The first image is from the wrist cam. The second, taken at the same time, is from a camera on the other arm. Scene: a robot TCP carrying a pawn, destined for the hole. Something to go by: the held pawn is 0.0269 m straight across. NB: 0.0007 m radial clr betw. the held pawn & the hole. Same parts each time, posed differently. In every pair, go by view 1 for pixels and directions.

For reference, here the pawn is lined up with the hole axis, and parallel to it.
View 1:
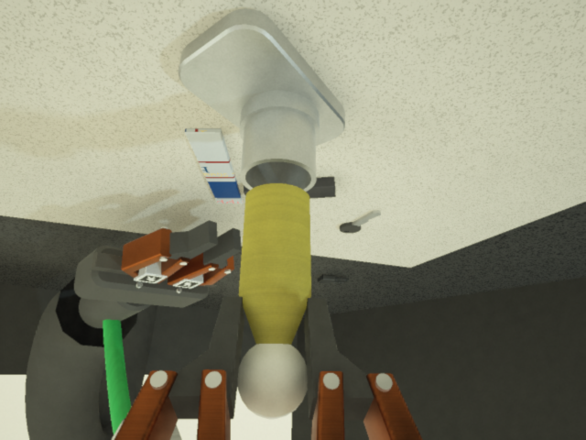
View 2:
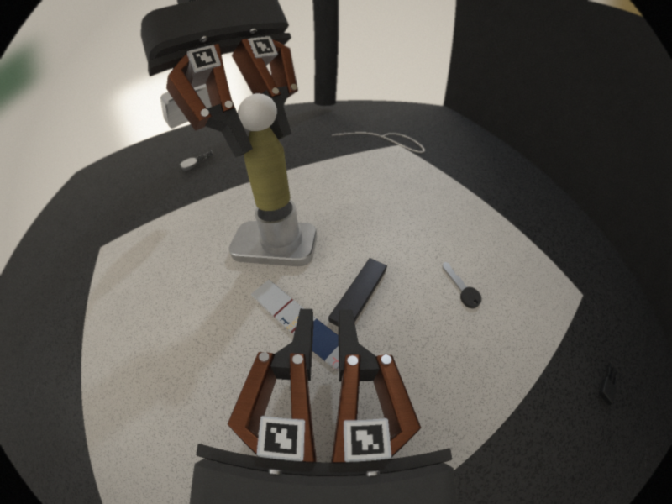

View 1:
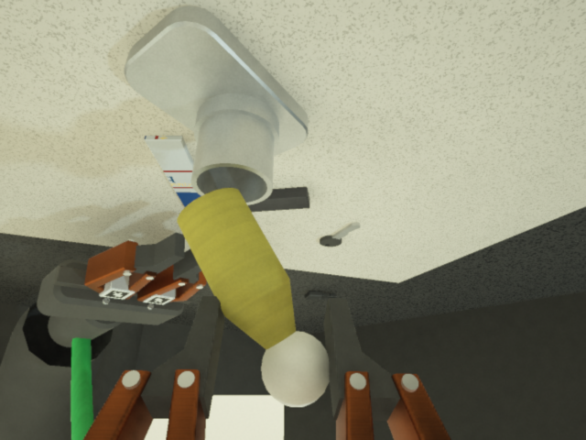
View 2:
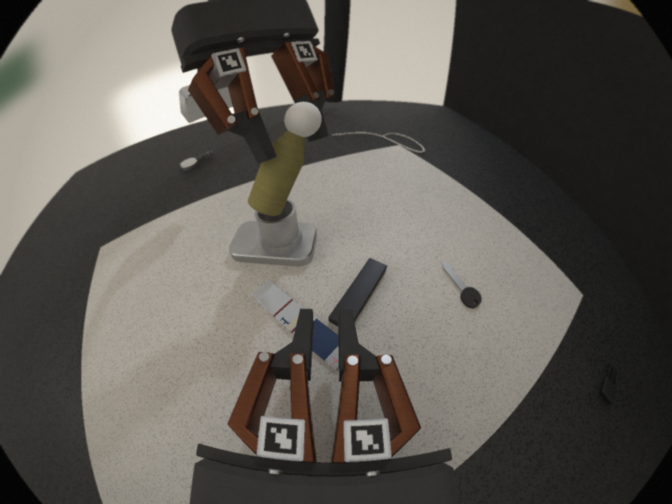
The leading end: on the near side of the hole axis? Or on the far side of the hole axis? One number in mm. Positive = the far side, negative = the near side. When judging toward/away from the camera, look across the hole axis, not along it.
+2.7
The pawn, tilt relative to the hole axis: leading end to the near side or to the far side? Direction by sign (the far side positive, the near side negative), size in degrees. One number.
-3
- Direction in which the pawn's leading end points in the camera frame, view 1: [-0.50, -0.83, 0.23]
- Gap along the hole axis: 8.9 mm
